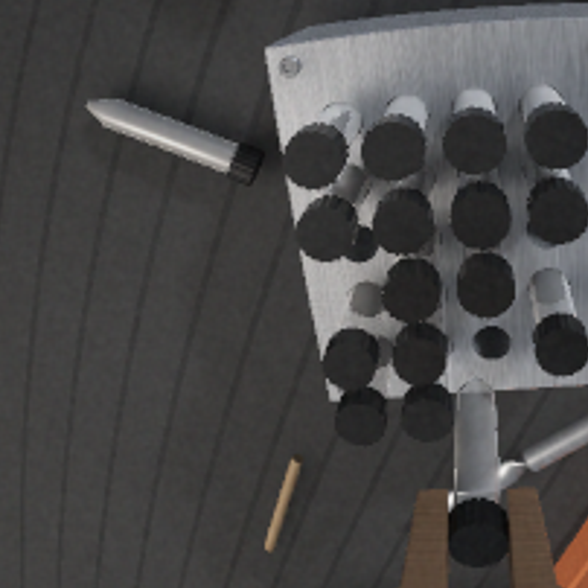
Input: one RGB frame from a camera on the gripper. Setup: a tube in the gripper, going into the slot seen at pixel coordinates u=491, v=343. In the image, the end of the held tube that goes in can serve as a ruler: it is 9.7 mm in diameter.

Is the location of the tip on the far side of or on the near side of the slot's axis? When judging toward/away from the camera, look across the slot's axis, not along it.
Far side
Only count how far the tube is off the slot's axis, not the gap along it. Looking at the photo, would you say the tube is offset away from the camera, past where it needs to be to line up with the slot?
Yes
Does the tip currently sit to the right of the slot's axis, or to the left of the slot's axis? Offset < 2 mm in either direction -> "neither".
Left
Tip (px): x=475, y=378
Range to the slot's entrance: 19.6 cm
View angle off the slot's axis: 29°
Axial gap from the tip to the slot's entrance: 8 mm
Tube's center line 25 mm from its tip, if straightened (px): x=476, y=436
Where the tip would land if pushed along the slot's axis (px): x=475, y=362
